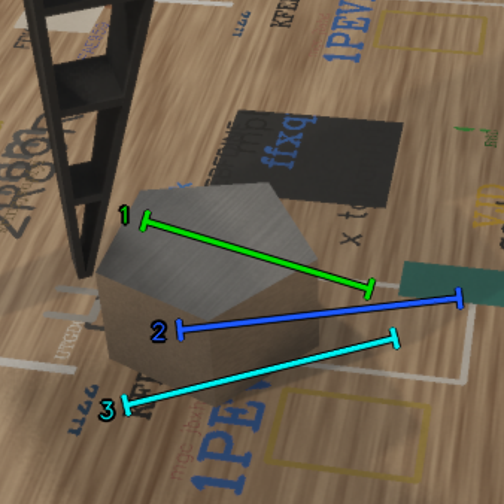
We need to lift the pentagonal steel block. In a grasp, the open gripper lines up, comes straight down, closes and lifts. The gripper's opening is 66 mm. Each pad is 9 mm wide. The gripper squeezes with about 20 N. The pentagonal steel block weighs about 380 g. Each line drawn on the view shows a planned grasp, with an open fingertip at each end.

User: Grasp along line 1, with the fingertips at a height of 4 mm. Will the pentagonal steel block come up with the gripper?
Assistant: No
